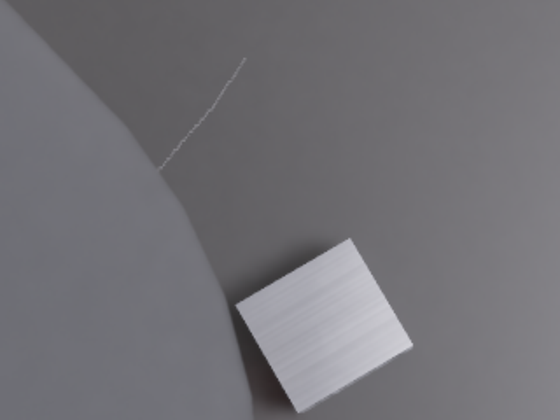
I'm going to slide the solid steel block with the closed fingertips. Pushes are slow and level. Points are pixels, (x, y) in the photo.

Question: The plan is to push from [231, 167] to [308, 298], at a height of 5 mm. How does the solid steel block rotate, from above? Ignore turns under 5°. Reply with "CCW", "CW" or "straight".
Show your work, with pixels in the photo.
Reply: In the photo, it goes mostly down.
The center of mass is at [326, 327].
The push's line passes through the center of mass.
Pushing down, through the center of mass, slides it with almost no turn.
Answer: straight
